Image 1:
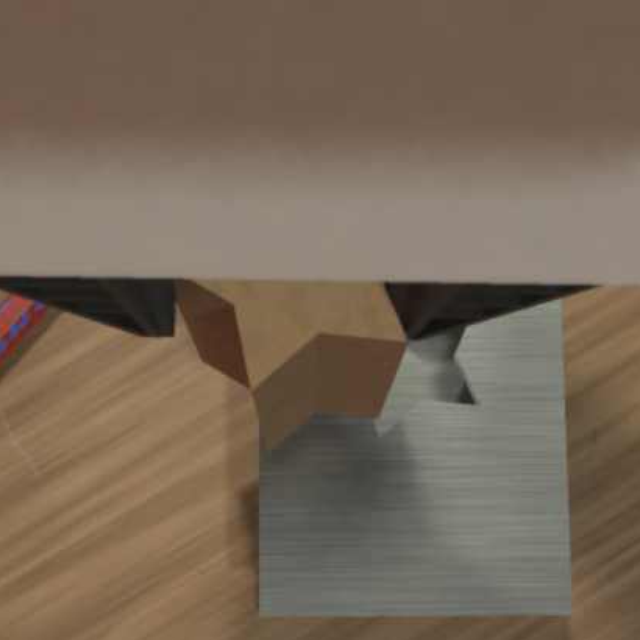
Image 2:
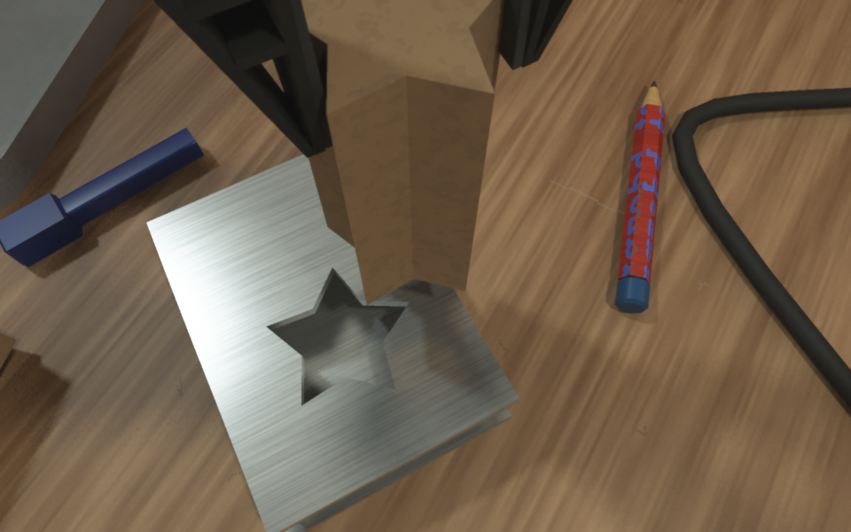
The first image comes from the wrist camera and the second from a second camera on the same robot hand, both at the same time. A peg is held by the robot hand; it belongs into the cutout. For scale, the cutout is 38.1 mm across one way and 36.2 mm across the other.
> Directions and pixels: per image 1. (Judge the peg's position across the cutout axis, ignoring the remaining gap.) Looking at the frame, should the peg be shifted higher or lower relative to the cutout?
Higher

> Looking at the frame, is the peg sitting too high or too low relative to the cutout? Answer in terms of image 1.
Too low

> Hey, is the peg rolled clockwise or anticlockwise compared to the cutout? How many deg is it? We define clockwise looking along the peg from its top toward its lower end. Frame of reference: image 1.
clockwise, 1°

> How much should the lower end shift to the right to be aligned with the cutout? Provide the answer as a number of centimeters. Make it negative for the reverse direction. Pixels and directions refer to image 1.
2.37

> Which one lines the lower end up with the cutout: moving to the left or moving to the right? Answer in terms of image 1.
right

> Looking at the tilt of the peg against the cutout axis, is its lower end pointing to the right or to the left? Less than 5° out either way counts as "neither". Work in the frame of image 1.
neither
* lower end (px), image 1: (299, 362)
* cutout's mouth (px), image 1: (405, 352)
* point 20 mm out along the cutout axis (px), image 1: (416, 331)
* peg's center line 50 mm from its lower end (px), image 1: (297, 294)
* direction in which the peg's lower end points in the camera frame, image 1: [0.01, 0.13, 0.99]
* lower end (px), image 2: (406, 238)
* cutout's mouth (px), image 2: (340, 336)
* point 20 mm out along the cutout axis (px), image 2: (328, 308)
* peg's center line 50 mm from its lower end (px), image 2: (399, 98)
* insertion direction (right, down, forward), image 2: [0.02, 0.43, 0.90]
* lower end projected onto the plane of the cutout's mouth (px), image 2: (410, 275)
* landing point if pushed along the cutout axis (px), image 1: (297, 383)
